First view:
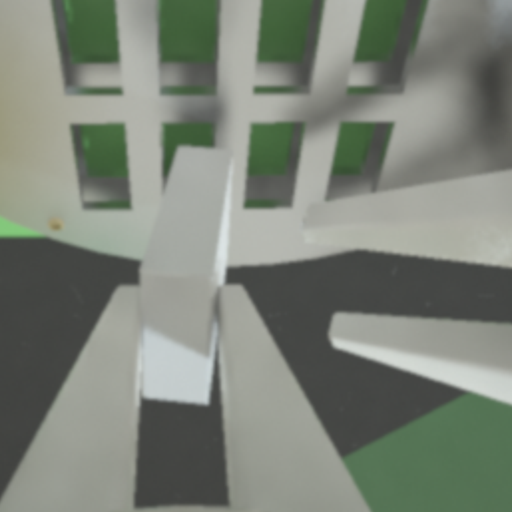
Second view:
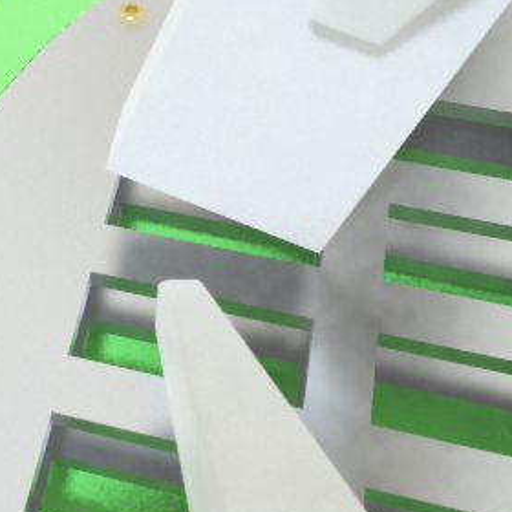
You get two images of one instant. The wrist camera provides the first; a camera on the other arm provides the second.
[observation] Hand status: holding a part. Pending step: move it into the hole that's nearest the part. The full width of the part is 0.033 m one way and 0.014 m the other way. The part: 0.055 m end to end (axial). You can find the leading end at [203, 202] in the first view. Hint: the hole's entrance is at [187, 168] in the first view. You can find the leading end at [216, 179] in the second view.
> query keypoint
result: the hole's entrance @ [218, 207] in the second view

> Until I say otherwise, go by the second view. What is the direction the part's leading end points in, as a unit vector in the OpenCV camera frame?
[-0.26, 0.68, 0.68]
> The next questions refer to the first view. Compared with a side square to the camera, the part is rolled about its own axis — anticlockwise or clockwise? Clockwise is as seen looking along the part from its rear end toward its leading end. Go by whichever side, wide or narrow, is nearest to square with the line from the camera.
anticlockwise
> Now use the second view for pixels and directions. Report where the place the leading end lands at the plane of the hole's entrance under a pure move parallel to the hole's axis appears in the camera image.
[210, 227]
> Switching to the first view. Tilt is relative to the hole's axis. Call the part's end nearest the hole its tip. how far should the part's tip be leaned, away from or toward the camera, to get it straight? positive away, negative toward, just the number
-17°
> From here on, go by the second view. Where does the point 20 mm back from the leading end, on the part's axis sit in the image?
[272, 88]
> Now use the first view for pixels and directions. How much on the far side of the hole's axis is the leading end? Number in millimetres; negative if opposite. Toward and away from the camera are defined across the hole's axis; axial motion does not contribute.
+0.7
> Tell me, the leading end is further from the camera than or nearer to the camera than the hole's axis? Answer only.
further
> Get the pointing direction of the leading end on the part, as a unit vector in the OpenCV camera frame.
[0.11, -0.46, 0.88]
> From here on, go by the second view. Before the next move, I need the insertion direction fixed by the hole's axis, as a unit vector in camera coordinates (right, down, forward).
[0.05, 0.66, 0.75]
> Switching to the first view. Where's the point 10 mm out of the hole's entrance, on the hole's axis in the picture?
[188, 194]
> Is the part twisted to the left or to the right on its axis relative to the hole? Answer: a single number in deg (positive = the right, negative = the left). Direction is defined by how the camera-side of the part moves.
0
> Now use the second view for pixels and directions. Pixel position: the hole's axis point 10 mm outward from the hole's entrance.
[223, 169]
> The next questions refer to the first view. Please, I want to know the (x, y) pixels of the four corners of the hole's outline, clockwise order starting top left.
[160, 122], [216, 122], [212, 209], [162, 209]
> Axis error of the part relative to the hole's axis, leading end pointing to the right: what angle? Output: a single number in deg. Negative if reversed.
+7
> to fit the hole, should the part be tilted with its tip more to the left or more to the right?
left
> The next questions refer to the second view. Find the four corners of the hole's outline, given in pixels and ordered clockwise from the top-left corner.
[123, 153], [331, 192], [321, 267], [104, 223]
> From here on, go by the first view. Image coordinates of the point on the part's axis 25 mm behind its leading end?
[192, 256]
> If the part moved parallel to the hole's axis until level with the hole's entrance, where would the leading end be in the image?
[202, 169]
